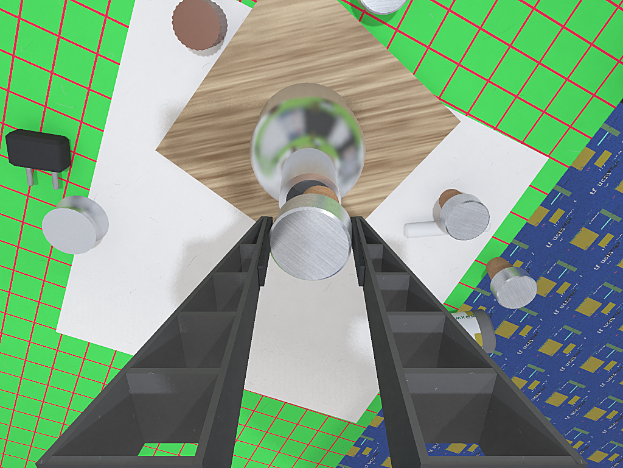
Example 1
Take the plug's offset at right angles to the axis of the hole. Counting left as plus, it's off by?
-4.6 mm
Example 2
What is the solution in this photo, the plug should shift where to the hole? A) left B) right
A
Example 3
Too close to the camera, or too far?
Too close.
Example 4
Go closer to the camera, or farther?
Farther.
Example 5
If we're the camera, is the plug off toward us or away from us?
toward us
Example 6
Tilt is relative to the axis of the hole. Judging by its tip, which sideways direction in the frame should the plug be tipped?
Left
